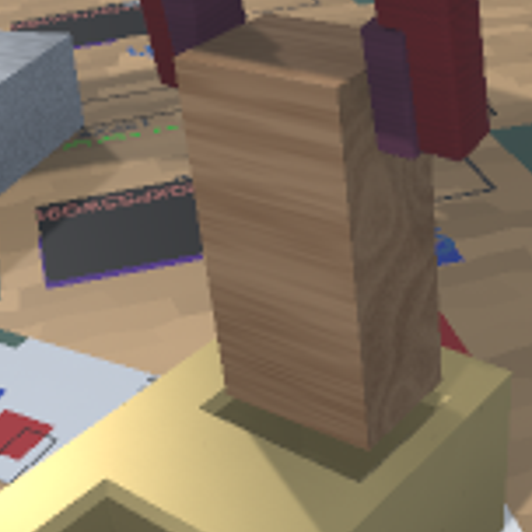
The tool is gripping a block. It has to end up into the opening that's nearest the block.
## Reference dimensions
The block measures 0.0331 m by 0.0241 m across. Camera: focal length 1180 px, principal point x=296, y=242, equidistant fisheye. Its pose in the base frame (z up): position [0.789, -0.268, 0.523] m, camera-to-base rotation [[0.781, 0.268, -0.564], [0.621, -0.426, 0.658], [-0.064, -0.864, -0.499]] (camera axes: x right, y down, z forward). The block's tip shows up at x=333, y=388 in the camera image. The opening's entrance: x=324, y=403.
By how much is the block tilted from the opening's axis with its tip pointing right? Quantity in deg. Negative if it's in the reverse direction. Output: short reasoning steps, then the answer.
Tip at x=333, y=388
50 mm back along its center line: x=308, y=147
If it were straight, that would be at x=319, y=149
The difference has a component of 10.6 px left
At about 5.97 px/mm, that's 10.6 / 5.97 = 1.8 mm
Its top leans asin(1.8 / 50) = 2° that way, so its tip points right
Final answer: 2

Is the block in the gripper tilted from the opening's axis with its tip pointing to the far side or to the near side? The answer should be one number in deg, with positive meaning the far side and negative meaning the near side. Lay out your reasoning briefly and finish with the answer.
If it were straight, the block would be seen about 53° from end-on
It's seen about 54° from end-on
Its top leans 54 - 53 = 1° to the far side, so its tip points to the near side
Final answer: -1

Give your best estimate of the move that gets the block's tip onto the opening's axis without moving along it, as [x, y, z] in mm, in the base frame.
[-1.2, -1.7, 0.0]

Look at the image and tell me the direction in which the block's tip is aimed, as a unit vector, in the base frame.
[0.04, 0.00, -1.00]

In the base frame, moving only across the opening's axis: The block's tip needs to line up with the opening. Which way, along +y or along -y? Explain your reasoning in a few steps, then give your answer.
Move right ≈ -2.0 mm, along [0.77, 0.63, 0.00]
Move to the far side ≈ -0.6 mm, along [-0.63, 0.77, 0.00]
y: -2.0 × 0.63 + -0.6 × 0.77 = -1.7 mm
Final answer: -y

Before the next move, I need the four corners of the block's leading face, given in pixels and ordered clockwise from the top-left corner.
x=226, y=395, x=303, y=334, x=442, y=381, x=368, y=451

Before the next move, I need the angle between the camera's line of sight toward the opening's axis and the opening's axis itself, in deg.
52°

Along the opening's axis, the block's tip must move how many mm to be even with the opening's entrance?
2.9 mm

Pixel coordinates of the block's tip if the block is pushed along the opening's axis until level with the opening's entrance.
x=334, y=401
